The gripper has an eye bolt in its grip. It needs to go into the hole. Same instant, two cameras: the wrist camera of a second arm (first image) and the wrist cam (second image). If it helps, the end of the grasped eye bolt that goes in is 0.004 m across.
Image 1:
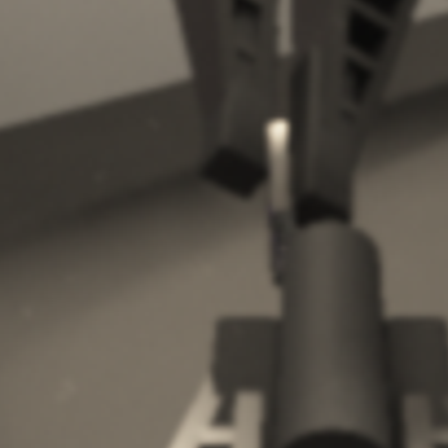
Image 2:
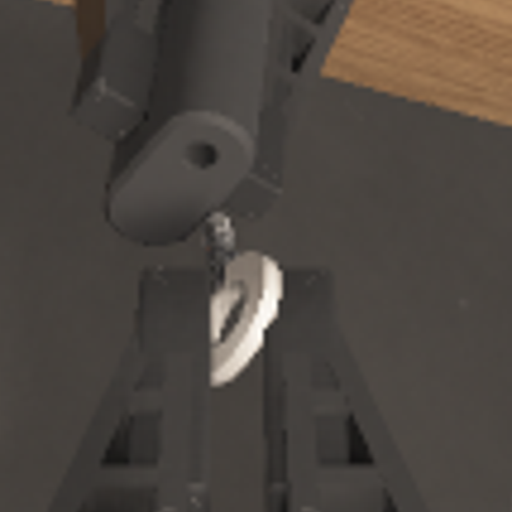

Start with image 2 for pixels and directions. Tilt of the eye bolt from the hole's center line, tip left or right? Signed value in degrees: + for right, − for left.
-9
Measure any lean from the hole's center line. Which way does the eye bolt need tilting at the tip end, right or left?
Right
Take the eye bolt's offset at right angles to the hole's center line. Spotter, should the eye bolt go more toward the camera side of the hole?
Yes
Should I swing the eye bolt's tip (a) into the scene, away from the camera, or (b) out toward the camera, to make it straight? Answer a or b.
b
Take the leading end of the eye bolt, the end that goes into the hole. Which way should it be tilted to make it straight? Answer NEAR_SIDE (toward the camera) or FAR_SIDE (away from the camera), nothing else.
NEAR_SIDE
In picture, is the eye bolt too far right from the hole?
Yes
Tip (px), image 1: [285, 280]
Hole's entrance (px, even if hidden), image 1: [334, 259]
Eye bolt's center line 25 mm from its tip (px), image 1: [278, 161]
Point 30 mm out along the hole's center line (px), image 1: [334, 153]
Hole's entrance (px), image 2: [200, 155]
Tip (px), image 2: [216, 226]
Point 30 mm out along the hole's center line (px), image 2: [177, 316]
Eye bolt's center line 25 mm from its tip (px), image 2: [236, 338]
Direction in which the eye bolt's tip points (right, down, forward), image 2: [-0.11, -0.51, 0.86]
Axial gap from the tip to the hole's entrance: 3.7 mm
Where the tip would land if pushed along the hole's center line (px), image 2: [218, 208]
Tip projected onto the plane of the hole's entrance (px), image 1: [284, 295]
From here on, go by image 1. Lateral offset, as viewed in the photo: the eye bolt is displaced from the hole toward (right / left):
Left
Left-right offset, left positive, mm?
6.9 mm
